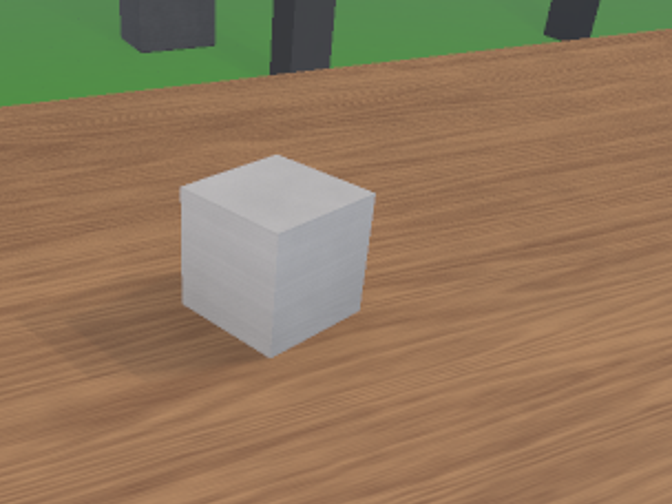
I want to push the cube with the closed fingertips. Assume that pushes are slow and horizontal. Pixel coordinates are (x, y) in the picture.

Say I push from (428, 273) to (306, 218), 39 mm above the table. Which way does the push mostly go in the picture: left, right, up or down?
left

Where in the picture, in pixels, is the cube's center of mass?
(273, 251)

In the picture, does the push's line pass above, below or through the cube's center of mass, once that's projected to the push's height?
Through it

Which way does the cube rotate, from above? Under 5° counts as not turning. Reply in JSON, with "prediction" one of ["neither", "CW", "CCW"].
{"prediction": "neither"}
